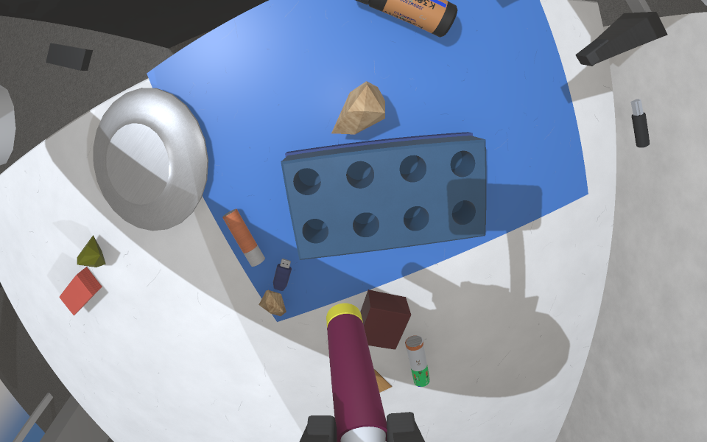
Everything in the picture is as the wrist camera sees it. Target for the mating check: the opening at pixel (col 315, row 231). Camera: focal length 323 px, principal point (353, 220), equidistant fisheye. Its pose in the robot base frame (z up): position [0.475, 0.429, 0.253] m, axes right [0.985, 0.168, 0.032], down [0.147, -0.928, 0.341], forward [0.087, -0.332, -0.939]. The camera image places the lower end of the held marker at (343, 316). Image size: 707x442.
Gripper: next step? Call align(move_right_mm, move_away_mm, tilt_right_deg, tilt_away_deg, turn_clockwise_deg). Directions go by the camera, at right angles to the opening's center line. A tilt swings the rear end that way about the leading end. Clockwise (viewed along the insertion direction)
align(-20.8, -10.0, -5, 1, 0)

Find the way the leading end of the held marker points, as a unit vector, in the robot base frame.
[-0.08, -0.02, -1.00]

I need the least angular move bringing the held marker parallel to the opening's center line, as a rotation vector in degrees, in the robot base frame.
[1, -5, 0]

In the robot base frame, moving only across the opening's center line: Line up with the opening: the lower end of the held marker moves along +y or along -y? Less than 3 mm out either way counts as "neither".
+y

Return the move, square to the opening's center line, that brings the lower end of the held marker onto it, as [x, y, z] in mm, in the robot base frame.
[-21.3, 8.9, 0.0]

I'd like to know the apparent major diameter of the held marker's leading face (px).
31 px

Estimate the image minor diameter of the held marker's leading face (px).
24 px

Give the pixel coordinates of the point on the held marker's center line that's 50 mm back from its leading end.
(355, 393)

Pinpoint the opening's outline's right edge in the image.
(328, 232)

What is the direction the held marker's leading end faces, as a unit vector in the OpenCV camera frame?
[-0.11, -0.33, 0.94]

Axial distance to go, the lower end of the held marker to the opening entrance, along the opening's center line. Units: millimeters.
82.9 mm

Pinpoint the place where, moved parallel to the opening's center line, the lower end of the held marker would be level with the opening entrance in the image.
(343, 246)
